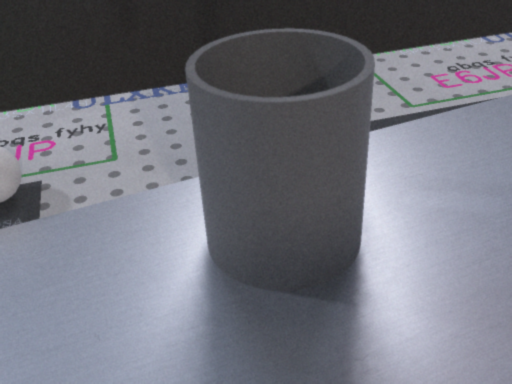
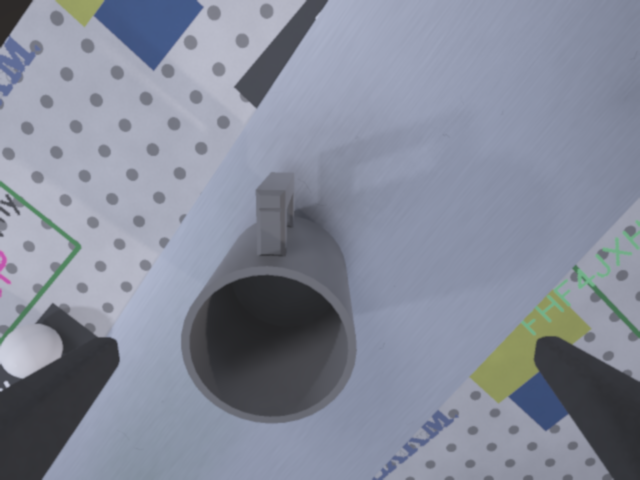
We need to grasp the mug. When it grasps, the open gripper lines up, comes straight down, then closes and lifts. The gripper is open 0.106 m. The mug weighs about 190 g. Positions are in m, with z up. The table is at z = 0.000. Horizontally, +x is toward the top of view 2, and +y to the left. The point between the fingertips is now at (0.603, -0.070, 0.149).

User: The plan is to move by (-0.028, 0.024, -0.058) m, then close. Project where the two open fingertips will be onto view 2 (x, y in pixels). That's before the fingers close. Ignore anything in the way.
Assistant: (131, 338) and (397, 338)

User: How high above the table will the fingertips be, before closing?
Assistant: 0.092 m

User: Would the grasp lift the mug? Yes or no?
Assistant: No

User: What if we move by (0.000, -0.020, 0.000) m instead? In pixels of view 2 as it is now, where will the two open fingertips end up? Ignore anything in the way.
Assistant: (195, 351) and (613, 350)

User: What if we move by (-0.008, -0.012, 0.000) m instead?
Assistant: (170, 379) and (578, 379)

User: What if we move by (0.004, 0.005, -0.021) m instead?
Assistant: (132, 301) and (486, 301)

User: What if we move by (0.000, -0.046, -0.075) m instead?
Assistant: (308, 258) and (564, 257)

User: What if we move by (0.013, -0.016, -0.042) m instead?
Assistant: (216, 254) and (532, 253)

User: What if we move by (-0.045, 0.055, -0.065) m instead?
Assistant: (73, 363) and (321, 363)
